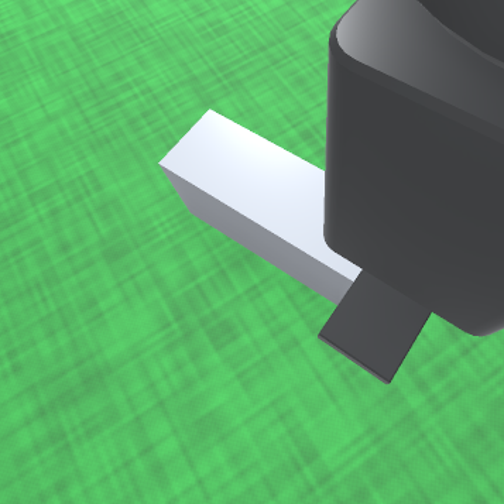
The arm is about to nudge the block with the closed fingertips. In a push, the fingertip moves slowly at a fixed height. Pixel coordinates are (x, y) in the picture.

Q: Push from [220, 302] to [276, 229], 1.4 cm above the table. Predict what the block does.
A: It slides along with almost no turn.
